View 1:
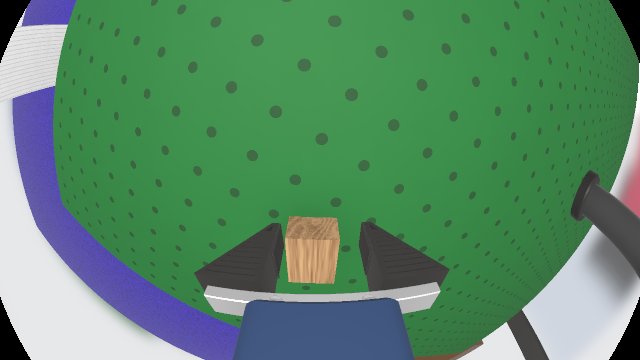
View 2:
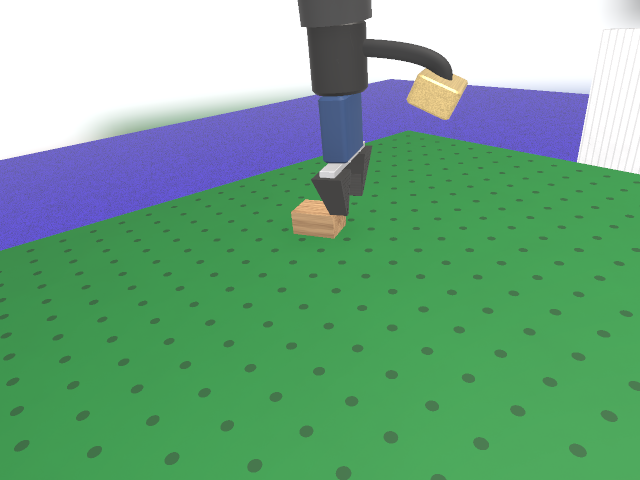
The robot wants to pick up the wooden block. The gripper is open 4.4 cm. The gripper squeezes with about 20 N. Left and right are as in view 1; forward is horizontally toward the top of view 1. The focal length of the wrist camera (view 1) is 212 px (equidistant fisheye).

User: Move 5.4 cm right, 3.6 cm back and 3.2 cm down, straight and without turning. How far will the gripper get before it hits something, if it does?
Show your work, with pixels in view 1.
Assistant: Path of the gripper's tip: [321, 235] to [387, 241]
Height above the table: 3.4 cm to 0.2 cm
After 2.1 cm, a finger hits the wooden block at [309, 239].
Answer: About 2.1 cm
